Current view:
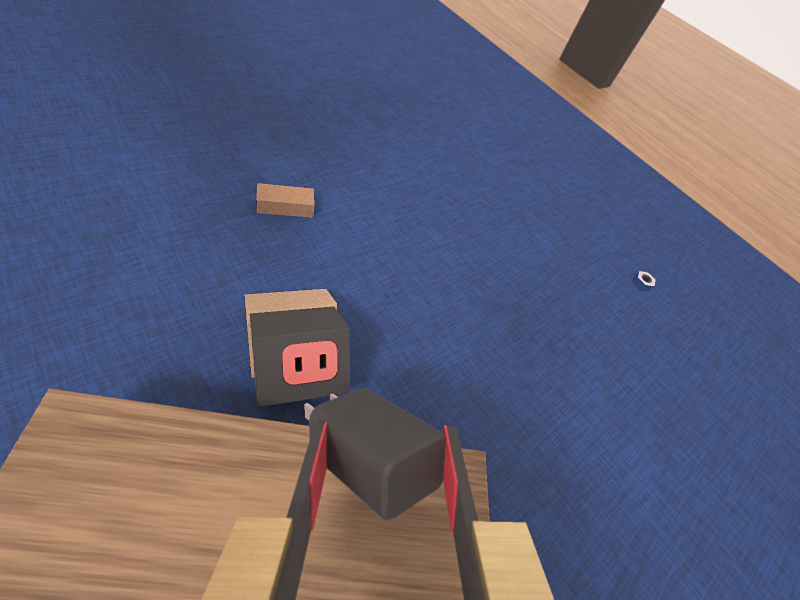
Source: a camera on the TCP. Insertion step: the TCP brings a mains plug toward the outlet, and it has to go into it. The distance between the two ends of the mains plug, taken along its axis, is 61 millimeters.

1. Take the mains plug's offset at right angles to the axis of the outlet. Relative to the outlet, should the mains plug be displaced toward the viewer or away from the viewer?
Away from the viewer
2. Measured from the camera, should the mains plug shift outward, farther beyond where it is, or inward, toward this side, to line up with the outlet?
Outward
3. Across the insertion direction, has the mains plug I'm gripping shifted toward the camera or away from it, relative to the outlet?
It has shifted toward the camera.
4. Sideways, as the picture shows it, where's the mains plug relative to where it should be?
Too far left
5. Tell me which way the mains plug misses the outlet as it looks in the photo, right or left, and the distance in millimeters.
Left, 3.4 millimeters
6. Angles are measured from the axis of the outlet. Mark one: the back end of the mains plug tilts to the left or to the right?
right
